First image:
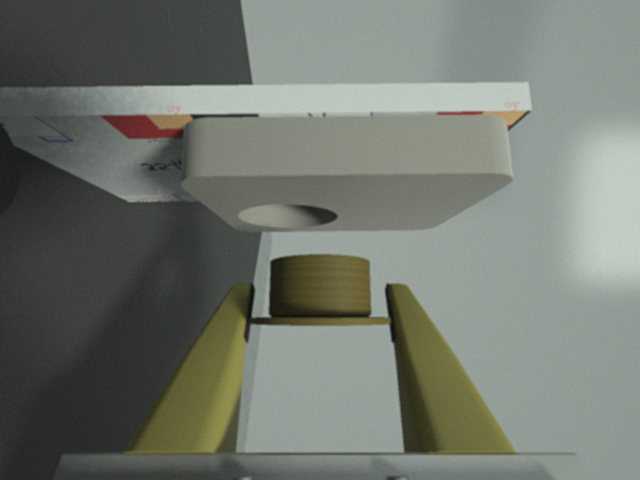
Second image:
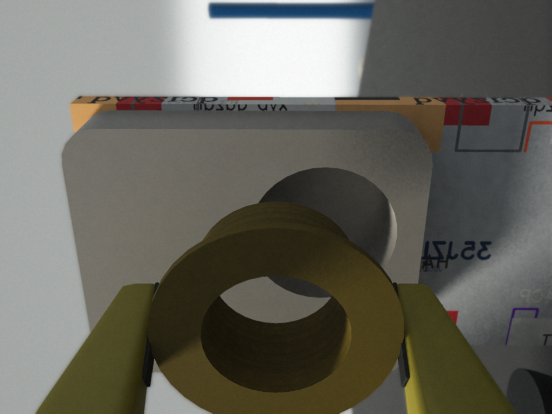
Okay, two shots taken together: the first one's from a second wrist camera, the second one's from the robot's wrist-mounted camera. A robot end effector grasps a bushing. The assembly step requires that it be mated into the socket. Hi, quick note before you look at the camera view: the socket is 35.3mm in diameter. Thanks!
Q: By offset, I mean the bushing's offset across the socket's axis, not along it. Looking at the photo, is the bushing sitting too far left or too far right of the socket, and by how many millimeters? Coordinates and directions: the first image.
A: Too far right, 11.0 mm
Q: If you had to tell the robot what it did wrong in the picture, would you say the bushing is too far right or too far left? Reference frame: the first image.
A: I'd say it's too far right.
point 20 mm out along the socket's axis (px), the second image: (328, 281)
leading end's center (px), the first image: (320, 262)
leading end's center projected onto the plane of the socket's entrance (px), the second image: (276, 236)
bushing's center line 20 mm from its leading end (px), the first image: (320, 321)
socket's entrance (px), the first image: (288, 217)
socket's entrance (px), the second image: (322, 236)
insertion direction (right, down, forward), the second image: [0.01, -0.43, 0.90]
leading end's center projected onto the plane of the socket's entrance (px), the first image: (319, 217)
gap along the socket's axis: 16.4 mm
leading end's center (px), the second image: (275, 272)
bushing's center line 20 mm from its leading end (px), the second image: (275, 335)
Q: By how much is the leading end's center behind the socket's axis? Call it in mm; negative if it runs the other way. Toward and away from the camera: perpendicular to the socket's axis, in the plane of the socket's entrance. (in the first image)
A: -0.7
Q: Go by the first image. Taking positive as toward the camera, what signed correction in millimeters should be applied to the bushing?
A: -0.7 mm
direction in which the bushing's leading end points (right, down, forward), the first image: [0.00, -0.98, 0.22]
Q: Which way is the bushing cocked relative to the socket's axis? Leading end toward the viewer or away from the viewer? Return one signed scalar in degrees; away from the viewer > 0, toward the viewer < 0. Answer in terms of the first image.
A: +3
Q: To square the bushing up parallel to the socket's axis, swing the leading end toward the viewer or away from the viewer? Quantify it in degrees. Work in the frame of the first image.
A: toward, 3 degrees
